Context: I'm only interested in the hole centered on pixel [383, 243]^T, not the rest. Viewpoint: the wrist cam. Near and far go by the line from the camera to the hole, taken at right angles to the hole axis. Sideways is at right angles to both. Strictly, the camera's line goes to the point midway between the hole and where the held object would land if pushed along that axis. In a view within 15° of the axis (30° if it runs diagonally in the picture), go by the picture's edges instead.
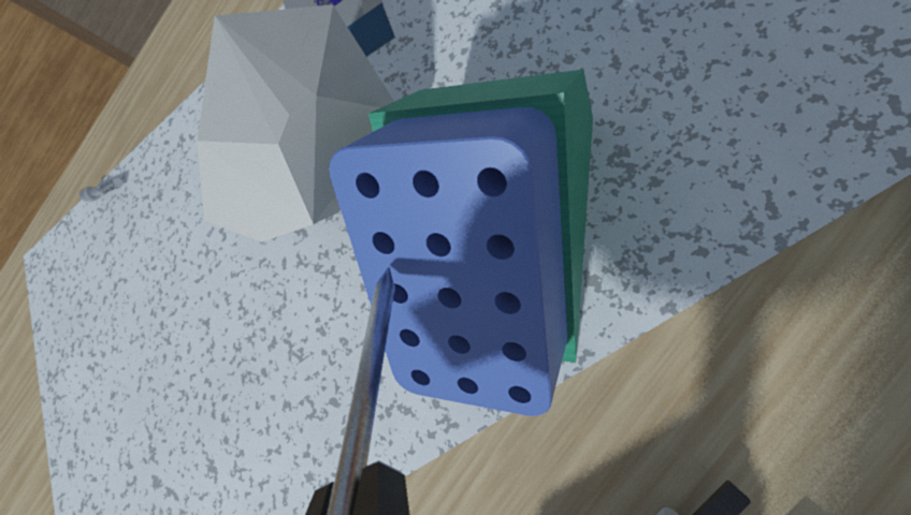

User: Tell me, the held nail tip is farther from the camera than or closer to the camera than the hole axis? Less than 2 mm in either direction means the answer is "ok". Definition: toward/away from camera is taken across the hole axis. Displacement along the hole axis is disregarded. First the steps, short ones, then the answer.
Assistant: Leading end at [388, 268], hole at [383, 243]
Gap along the axis ≈ 1.3 mm
Pushed straight in, it lands at [390, 265]
Its miss has a component of 11.2 px farther from the camera
Scale that way ≈ 2.68 px/mm
Offset = 11.2 / 2.68 = 4.2 mm
Answer: farther
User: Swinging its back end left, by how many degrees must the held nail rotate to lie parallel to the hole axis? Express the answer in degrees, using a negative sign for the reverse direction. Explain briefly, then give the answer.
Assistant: Leading end at [388, 268]
50 mm back along its center line: [356, 444]
If it were straight, that would be at [256, 409]
The difference has a component of 94.8 px right
At about 5.4 px/mm, that's 94.8 / 5.4 = 17.6 mm
Its back end leans asin(17.6 / 50) = 21° that way, so its leading end points left
Answer: 21
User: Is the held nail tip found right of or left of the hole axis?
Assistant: right
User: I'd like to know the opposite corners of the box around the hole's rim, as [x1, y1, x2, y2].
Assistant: [372, 231, 394, 254]
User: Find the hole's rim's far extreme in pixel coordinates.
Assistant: [376, 249]
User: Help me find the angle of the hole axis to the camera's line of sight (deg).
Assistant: 43 deg
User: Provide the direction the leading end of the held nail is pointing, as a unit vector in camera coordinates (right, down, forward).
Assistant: [0.00, -0.63, 0.78]
